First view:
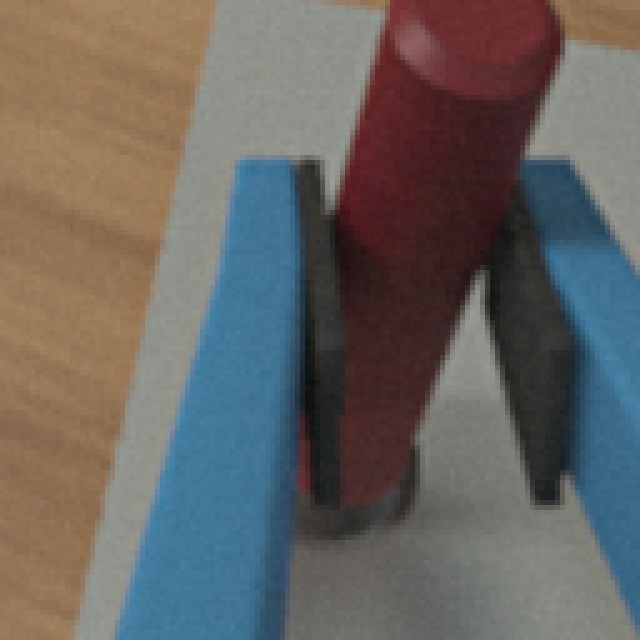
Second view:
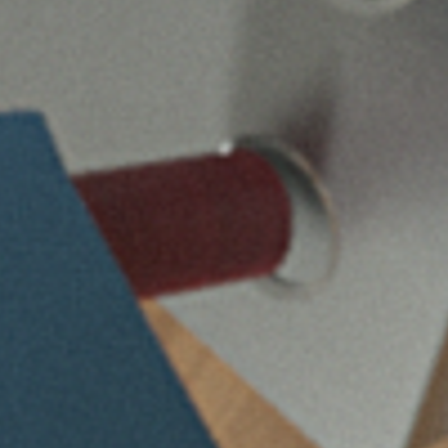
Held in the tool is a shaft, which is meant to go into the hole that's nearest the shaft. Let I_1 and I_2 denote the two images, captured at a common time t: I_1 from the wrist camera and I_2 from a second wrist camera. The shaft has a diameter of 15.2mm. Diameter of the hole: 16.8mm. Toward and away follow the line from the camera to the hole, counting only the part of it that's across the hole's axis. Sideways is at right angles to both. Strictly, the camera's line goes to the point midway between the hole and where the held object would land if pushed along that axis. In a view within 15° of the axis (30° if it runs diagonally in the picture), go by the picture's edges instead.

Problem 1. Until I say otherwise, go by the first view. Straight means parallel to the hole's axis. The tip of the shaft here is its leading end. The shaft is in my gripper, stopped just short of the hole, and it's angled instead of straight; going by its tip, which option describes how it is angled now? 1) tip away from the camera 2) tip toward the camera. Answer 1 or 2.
2

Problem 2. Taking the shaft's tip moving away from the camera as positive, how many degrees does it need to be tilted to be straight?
6.0°

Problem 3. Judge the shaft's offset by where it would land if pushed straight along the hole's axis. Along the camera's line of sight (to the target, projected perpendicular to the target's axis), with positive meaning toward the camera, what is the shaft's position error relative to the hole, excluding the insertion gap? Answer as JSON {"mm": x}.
{"mm": -1.1}

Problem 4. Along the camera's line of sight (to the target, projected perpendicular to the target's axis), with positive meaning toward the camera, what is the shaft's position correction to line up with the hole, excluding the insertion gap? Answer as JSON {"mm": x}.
{"mm": 1.1}

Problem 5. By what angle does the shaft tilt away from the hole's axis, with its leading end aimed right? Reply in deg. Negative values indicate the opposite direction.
-5.0

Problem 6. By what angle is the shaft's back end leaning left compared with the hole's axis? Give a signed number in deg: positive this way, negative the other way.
-5.0

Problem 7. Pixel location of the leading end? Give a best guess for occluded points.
[337, 449]

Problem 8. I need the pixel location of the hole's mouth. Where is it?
[329, 461]

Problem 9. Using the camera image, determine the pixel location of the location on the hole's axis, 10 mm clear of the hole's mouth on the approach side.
[334, 424]

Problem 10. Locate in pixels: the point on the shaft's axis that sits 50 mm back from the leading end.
[421, 191]

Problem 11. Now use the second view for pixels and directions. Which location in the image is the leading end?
[260, 210]

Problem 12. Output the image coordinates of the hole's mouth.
[271, 218]

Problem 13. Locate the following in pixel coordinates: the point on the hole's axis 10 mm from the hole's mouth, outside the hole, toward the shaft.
[209, 241]

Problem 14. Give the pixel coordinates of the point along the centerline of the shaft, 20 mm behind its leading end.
[124, 234]

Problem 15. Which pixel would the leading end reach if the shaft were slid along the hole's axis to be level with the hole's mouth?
[265, 208]

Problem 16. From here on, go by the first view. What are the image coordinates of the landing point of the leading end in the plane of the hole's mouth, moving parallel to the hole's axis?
[336, 452]
